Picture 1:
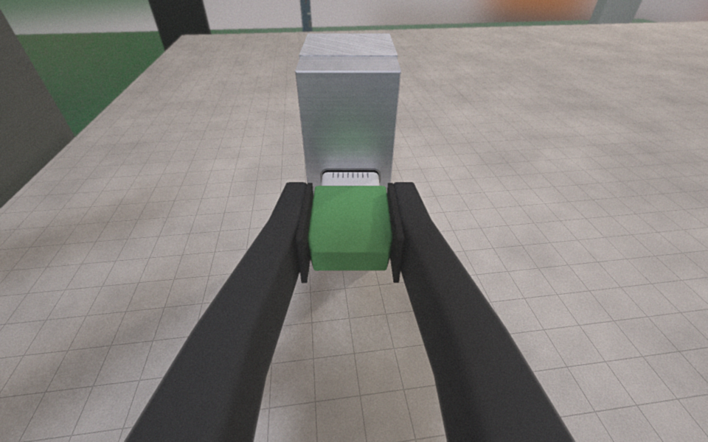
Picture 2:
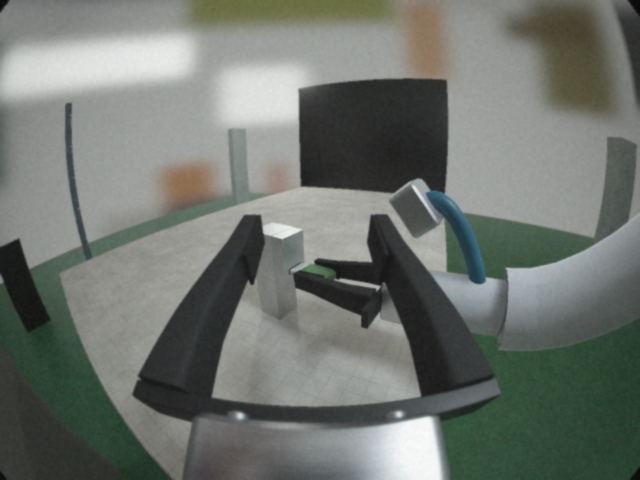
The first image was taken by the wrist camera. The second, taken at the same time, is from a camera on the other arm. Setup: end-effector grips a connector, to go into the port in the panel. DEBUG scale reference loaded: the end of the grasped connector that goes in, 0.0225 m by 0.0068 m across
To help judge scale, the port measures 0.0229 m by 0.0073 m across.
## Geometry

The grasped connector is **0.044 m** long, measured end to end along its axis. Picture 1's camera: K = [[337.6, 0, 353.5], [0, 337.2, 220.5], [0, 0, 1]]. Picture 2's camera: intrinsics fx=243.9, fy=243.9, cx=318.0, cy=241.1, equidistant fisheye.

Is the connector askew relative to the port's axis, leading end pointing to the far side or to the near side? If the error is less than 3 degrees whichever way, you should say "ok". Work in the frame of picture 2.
ok
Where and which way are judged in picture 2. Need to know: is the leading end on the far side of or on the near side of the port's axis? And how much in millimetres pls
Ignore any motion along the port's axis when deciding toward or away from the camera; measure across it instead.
0 mm
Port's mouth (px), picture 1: (350, 177)
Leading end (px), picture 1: (350, 179)
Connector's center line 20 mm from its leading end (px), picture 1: (350, 210)
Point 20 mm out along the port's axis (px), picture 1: (350, 208)
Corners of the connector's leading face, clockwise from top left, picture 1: (322, 172), (378, 172), (377, 186), (323, 186)
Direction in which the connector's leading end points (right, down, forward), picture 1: [0.00, -0.66, 0.75]
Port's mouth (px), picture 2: (295, 268)
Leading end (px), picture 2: (296, 268)
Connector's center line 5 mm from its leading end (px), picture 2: (300, 269)
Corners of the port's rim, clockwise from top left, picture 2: (288, 269), (301, 261), (302, 267), (289, 275)
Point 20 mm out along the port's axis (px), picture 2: (310, 273)
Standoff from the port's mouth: 1 mm
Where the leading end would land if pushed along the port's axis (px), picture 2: (295, 268)
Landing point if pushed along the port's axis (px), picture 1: (350, 177)
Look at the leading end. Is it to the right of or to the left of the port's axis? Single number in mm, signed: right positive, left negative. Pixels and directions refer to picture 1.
0
